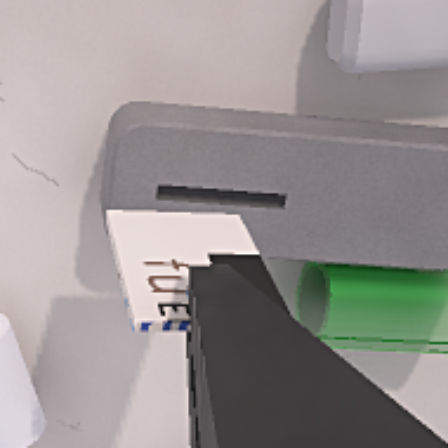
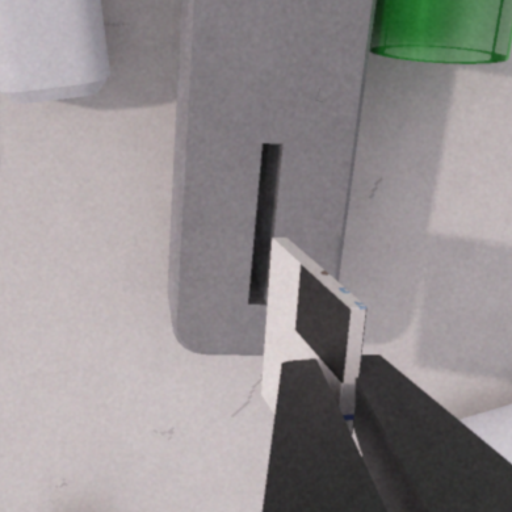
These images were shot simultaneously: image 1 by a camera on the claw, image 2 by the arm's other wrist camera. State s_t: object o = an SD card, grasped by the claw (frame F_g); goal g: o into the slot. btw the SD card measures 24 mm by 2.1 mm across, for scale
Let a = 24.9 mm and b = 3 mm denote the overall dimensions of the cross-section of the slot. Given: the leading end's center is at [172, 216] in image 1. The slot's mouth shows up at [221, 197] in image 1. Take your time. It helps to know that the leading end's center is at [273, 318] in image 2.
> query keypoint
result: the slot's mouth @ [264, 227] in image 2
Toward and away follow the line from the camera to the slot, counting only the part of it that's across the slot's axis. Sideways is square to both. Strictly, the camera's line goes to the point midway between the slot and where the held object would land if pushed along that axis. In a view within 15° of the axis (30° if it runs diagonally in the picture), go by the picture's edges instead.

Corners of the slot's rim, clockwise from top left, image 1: [157, 184], [287, 194], [283, 209], [155, 199]
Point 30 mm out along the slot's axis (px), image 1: [260, 268]
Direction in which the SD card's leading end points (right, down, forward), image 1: [-0.09, -0.60, 0.80]
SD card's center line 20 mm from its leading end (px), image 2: [315, 368]
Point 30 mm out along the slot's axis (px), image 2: [299, 301]
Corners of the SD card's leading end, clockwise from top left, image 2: [271, 237], [286, 237], [274, 393], [260, 393]
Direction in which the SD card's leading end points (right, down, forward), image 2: [-0.16, -0.39, 0.91]
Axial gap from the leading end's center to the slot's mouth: 9 mm
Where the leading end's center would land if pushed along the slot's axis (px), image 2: [264, 294]
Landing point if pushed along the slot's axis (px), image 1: [165, 197]
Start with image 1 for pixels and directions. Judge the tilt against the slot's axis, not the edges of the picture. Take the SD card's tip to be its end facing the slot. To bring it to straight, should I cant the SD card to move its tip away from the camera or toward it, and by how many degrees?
Tip away from the camera, 8°
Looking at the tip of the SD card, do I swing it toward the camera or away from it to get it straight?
Away
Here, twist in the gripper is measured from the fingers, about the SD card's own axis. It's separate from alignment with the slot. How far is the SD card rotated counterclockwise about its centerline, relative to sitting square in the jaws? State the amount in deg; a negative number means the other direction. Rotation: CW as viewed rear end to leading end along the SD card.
-6
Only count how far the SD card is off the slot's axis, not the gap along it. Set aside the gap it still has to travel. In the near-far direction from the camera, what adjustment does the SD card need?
Move it farther from the camera.
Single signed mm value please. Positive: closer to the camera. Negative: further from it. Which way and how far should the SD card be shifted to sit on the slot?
-5
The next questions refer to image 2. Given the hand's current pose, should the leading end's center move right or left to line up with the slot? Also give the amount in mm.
4 mm right
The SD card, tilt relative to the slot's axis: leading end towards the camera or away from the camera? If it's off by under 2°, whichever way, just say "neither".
neither
